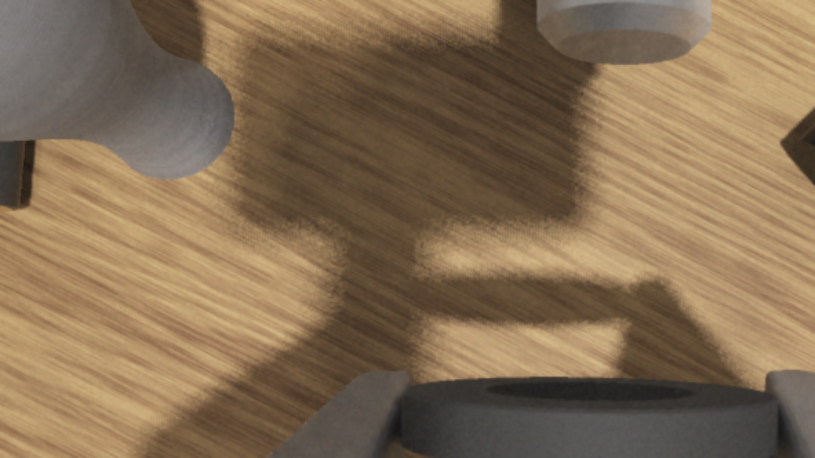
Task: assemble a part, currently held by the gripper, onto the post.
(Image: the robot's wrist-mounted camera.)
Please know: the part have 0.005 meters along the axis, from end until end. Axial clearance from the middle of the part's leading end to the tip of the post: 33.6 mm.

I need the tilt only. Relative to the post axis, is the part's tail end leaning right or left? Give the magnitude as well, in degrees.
Left, 1 degree
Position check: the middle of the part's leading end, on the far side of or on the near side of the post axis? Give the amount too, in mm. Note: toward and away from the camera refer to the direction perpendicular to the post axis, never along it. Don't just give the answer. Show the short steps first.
Leading end at [590, 390], post at [624, 48]
Gap along the axis ≈ 33.6 mm
Pushed straight on, it lands at [593, 44]
Its miss has a component of 3.1 px to the near side
Scale that way ≈ 2.65 px/mm
Offset = 3.1 / 2.65 = 1.2 mm
Answer: Near side, 1.2 mm
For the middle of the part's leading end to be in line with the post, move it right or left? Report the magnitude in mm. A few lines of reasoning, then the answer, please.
Leading end at [590, 390], post at [624, 48]
Gap along the axis ≈ 33.6 mm
Pushed straight on, it lands at [593, 44]
Its miss has a component of 30.7 px left
Scale that way ≈ 10.01 px/mm
Offset = 30.7 / 10.01 = 3.1 mm
Answer: Right, 3.1 mm
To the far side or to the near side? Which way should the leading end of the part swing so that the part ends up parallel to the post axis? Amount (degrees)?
Far side, 1 degree
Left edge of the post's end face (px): [556, 47]
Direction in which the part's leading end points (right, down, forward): [0.02, -0.99, 0.13]
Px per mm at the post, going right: 10.0
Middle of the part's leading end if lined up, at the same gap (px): [623, 389]
